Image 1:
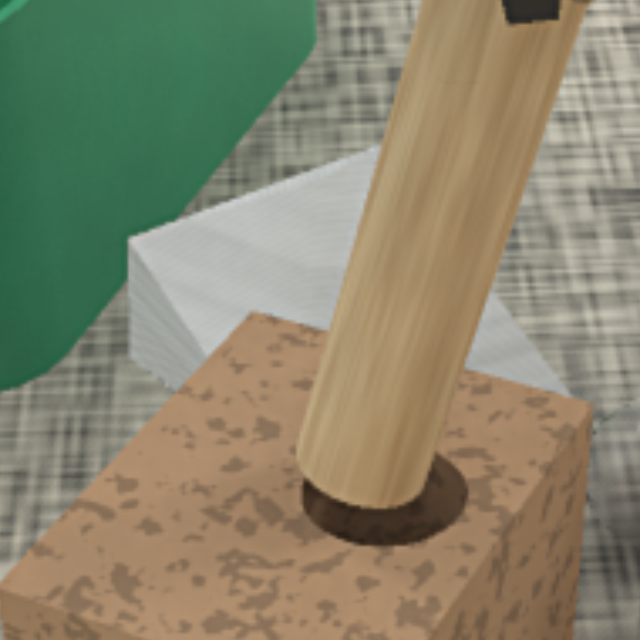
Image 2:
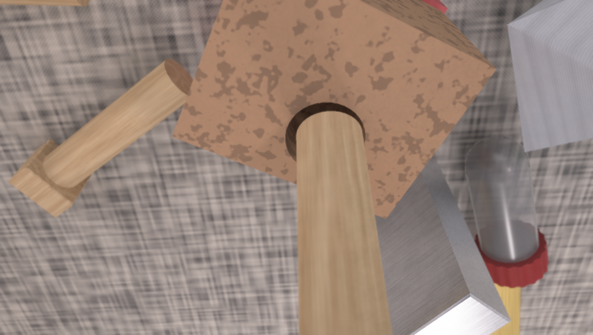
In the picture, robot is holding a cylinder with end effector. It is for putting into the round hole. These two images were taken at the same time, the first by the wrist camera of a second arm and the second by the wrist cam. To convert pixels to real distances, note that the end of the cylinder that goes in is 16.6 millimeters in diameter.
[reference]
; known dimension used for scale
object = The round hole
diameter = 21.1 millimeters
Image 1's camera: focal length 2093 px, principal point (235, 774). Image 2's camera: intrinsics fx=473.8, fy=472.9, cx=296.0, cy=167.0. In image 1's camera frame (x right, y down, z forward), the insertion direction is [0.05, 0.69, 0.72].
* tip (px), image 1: (360, 464)
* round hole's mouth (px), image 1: (384, 492)
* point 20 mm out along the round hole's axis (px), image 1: (384, 360)
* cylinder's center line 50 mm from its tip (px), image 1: (472, 103)
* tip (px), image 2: (329, 136)
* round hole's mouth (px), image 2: (325, 138)
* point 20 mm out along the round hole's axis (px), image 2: (329, 182)
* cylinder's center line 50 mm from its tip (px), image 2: (344, 327)
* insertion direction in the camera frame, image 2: [0.00, -0.55, 0.84]
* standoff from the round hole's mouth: 3.9 mm
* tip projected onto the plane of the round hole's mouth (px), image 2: (328, 128)
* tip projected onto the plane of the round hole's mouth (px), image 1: (360, 489)
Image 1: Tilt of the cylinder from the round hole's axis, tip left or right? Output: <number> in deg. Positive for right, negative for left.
-14.5
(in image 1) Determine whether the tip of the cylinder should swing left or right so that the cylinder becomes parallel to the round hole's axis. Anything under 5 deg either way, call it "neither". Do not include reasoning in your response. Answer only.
right
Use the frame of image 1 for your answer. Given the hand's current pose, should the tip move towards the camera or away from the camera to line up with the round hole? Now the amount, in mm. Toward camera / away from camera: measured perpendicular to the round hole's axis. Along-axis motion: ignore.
towards, 0.8 mm
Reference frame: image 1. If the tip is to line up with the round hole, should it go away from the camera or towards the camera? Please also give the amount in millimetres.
towards, 0.8 mm
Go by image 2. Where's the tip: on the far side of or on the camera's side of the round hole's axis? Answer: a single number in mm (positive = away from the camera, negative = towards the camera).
-2.8
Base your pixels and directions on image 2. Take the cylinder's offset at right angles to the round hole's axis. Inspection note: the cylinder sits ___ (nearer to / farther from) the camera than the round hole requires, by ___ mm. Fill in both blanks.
Nearer to, 2.8 mm
